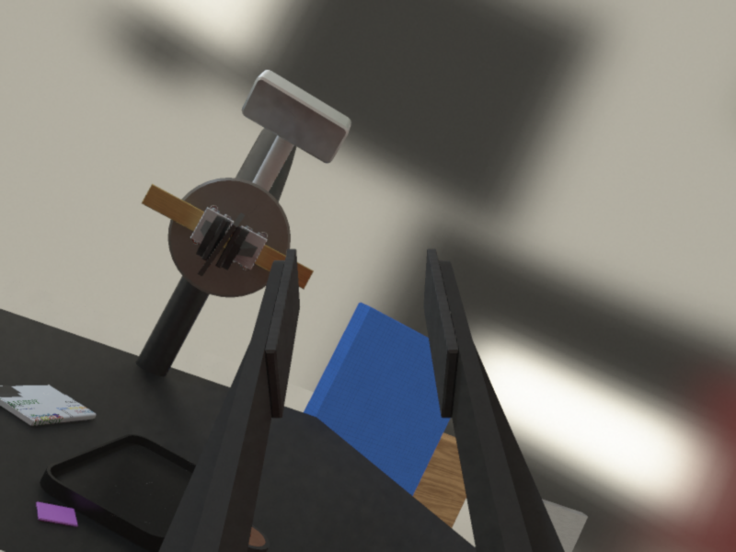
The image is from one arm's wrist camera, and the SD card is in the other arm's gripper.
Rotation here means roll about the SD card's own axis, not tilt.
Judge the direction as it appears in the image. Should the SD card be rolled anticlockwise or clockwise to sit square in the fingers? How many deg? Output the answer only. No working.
anticlockwise, 6°
